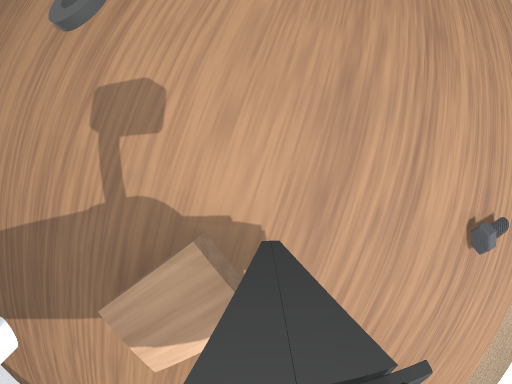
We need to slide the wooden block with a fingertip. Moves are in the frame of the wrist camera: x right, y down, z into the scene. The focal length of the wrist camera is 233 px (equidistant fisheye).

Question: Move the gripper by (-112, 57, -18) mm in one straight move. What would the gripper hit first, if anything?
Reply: The wooden block
